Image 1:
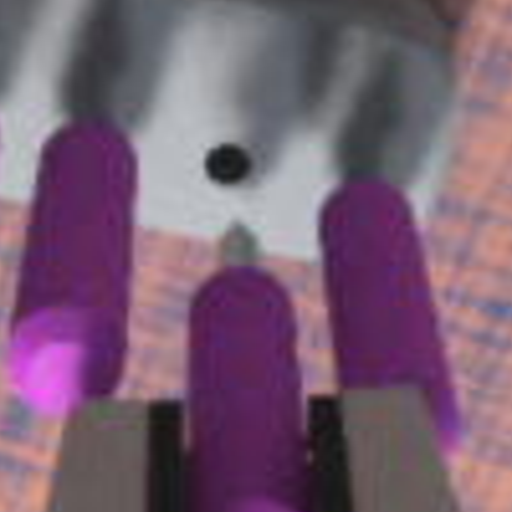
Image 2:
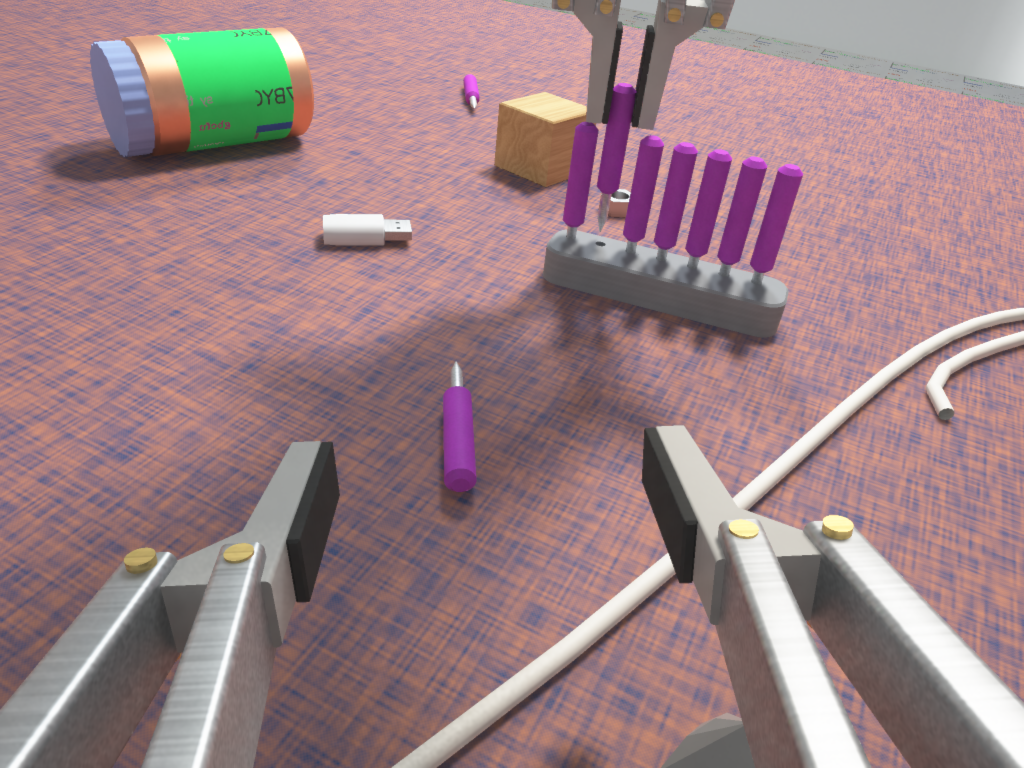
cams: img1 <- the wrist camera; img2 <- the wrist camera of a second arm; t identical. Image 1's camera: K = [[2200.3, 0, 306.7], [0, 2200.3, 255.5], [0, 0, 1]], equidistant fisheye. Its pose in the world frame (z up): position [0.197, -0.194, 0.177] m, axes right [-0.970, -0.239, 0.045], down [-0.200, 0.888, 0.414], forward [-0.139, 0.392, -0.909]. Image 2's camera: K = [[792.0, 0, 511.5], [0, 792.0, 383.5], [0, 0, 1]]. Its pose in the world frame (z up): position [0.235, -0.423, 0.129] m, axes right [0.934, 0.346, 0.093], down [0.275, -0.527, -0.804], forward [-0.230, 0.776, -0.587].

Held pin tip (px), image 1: (237, 221)
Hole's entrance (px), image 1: (227, 165)
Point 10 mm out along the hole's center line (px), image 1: (228, 206)
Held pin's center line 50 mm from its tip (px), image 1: (248, 491)
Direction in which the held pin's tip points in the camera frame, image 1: [-0.05, -0.41, 0.91]
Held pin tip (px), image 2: (600, 231)
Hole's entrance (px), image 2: (600, 243)
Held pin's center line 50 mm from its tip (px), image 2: (620, 113)
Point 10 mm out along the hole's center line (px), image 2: (604, 222)
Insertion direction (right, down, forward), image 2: [-0.09, 0.80, 0.59]
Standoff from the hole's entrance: 4 mm
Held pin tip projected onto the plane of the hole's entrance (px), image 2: (598, 239)
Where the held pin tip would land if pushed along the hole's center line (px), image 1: (236, 207)

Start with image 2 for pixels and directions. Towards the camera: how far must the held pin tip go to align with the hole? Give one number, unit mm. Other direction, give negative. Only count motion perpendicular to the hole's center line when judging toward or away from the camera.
4

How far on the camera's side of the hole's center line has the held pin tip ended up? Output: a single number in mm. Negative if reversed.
-4

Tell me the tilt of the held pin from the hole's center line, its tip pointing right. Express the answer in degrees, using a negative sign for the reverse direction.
0.0

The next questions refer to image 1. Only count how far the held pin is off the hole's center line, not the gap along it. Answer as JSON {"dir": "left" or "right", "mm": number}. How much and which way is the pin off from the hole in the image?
{"dir": "right", "mm": 1}

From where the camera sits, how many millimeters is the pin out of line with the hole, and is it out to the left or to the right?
1 mm, to the right
